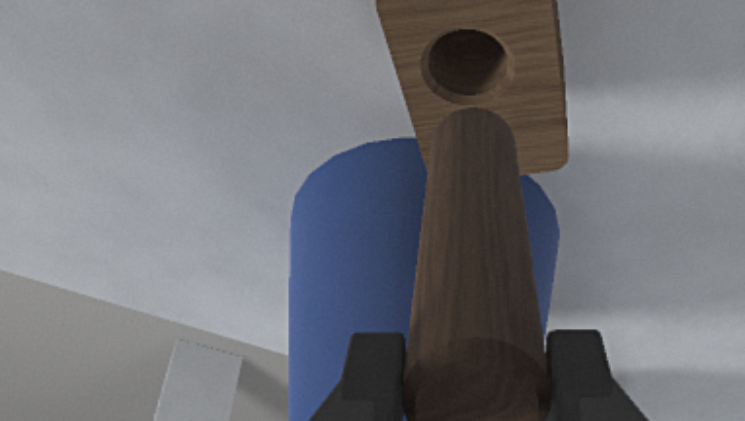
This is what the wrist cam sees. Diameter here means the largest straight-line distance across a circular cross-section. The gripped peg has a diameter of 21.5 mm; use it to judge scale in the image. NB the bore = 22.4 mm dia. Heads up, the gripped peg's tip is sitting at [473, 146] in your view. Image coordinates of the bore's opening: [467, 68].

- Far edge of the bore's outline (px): [466, 99]
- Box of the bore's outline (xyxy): [427, 33, 508, 99]
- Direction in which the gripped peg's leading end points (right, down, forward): [-0.01, -0.52, 0.85]
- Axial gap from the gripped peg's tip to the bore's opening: 3.1 cm
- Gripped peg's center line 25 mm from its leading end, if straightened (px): [470, 220]
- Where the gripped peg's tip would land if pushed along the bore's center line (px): [476, 67]

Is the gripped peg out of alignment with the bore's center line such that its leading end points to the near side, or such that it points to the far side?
Far side

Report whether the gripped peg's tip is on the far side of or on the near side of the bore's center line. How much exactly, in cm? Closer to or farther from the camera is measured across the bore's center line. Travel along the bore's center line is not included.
0.0 cm

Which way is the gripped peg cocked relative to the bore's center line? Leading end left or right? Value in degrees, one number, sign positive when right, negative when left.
-1

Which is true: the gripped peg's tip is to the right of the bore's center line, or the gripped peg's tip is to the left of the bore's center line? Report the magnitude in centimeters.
0.2 cm right

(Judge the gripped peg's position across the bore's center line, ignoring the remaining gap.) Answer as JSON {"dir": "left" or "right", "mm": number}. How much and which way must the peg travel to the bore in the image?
{"dir": "left", "mm": 2}
